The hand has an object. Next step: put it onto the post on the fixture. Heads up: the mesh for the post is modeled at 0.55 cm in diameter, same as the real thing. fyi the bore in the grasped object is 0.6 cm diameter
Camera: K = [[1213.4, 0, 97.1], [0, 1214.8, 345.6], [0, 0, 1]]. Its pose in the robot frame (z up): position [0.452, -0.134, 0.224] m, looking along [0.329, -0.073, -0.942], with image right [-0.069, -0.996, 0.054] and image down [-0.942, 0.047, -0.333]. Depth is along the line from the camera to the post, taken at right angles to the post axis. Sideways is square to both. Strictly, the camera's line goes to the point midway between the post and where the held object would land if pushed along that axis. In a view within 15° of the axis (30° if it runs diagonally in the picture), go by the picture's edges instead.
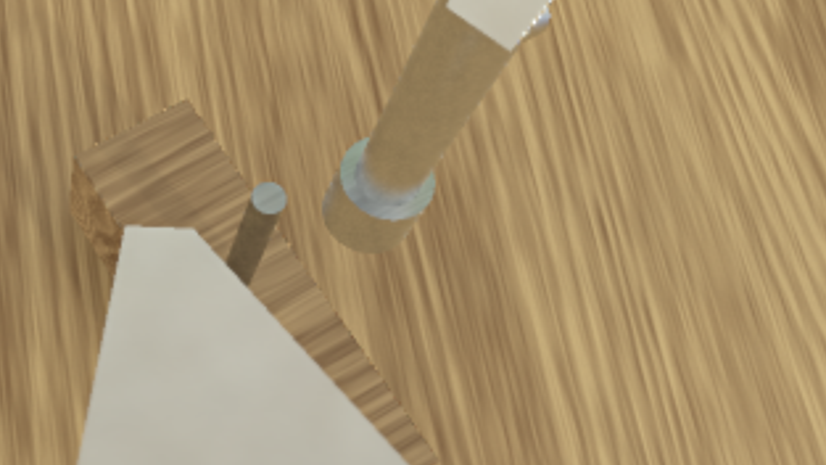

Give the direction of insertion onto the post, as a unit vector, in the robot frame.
[0.00, 0.00, -1.00]
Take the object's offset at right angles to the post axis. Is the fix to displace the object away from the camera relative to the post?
Yes
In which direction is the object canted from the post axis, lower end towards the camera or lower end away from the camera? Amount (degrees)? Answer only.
3° towards
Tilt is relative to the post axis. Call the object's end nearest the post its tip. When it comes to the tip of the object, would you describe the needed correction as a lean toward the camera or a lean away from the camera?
Away
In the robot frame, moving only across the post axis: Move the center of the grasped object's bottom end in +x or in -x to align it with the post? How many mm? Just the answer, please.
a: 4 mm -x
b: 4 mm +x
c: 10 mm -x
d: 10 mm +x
d
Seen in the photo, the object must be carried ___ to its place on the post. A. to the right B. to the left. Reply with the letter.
B
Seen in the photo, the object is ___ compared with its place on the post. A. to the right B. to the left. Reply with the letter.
A
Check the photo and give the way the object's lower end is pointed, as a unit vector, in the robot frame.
[-0.04, 0.02, -1.00]
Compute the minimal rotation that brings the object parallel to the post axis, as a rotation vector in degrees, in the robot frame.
[-1, -2, 0]
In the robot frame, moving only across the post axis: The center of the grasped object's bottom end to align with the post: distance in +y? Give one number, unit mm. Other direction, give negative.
+10
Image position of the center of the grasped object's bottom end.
(366, 213)
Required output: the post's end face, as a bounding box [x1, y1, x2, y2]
[251, 182, 286, 214]
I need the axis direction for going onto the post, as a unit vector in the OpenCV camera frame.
[-0.05, 0.33, 0.94]
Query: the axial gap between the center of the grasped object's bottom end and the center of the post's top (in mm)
14
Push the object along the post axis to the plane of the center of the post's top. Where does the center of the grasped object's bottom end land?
(341, 254)
